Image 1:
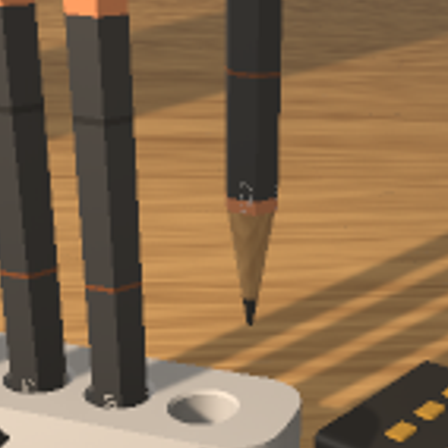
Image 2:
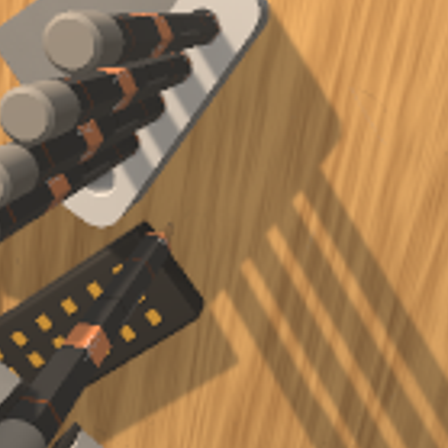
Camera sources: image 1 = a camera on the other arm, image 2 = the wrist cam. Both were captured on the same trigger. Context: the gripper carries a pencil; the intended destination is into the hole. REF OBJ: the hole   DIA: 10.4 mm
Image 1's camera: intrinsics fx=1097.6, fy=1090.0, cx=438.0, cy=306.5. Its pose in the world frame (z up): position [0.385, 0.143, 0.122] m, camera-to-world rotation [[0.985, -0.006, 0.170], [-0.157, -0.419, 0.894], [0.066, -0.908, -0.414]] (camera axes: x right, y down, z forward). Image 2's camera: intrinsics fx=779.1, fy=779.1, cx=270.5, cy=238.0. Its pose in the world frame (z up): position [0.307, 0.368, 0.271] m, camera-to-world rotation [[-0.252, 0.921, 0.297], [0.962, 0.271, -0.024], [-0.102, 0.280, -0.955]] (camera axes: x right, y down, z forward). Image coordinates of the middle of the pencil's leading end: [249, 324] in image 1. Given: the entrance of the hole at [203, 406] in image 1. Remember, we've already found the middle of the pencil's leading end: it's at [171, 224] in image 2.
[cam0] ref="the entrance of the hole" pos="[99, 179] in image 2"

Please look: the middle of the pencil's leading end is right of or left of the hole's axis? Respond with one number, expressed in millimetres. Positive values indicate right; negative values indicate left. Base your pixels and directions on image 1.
8
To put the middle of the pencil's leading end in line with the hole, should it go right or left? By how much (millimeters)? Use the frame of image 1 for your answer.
Left, 8 mm
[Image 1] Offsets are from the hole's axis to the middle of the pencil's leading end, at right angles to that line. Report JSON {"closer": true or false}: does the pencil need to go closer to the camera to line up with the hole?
{"closer": true}
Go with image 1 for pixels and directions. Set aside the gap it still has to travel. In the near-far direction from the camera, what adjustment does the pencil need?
Move it nearer the camera.
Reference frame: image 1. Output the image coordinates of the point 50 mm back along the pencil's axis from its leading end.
[253, 55]
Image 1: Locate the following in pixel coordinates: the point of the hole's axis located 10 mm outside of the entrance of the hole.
[201, 352]
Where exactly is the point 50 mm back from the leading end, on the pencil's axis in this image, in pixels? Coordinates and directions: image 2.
[133, 278]
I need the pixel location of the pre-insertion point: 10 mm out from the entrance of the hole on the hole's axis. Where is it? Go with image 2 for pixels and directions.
[89, 185]
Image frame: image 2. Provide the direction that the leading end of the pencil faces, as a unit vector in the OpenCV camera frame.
[0.08, -0.30, 0.95]
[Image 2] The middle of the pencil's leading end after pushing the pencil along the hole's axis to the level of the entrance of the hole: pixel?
[172, 222]
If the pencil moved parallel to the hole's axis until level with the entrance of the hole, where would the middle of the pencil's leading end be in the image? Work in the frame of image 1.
[249, 334]
